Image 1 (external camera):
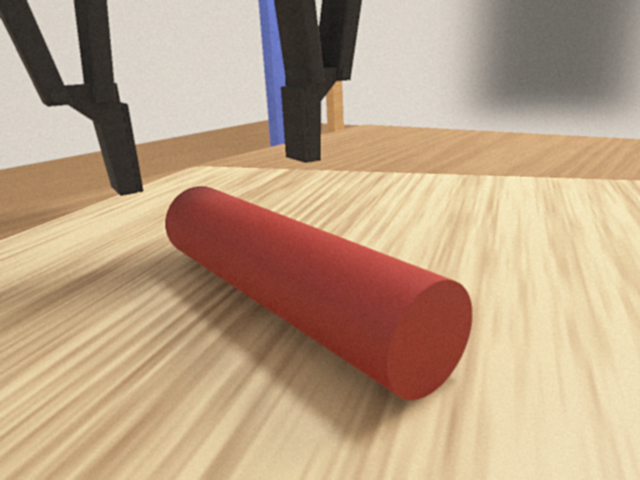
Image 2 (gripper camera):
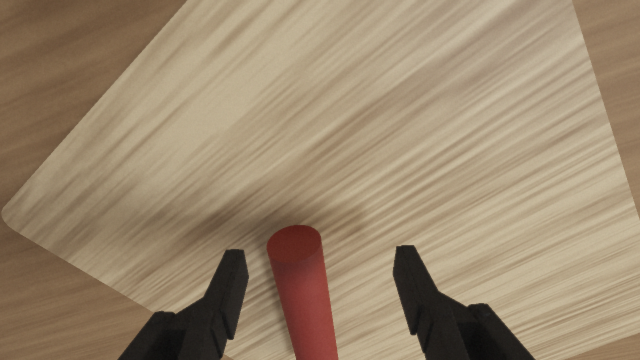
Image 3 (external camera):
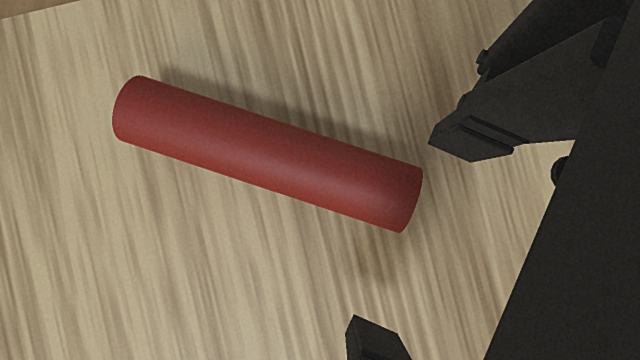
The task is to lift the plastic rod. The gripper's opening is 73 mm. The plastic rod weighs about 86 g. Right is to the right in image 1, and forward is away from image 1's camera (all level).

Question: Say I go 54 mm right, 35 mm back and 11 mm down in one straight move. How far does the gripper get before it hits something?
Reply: About 37 mm
